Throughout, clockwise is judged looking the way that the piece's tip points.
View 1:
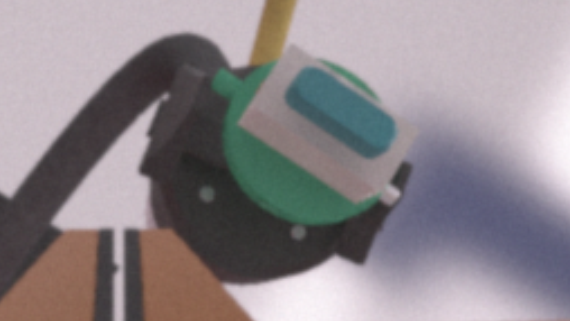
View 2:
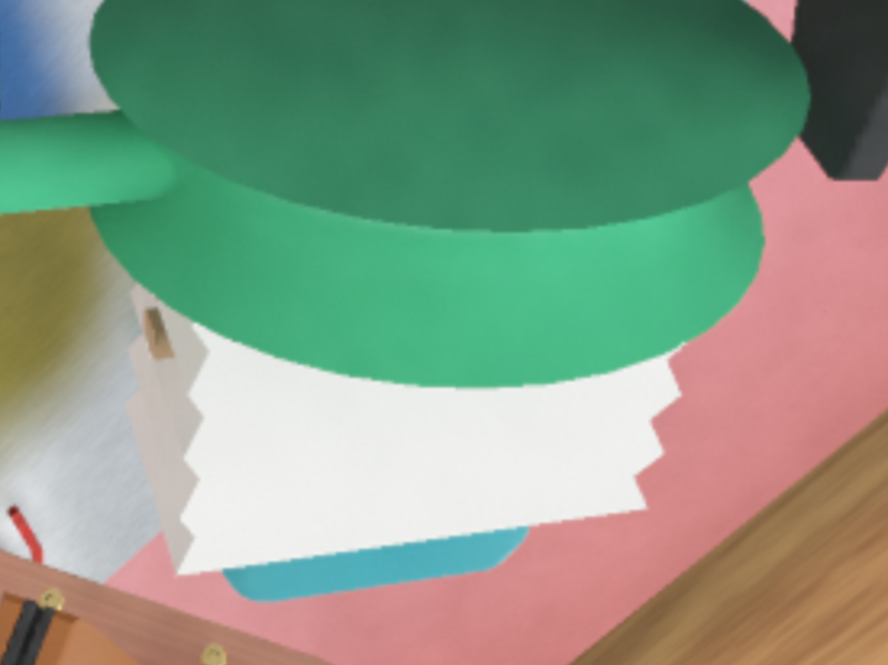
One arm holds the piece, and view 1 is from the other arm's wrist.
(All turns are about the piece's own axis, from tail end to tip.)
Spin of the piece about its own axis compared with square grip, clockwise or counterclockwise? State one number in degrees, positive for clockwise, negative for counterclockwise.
-12
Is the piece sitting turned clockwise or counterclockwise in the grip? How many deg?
Counterclockwise, 12°
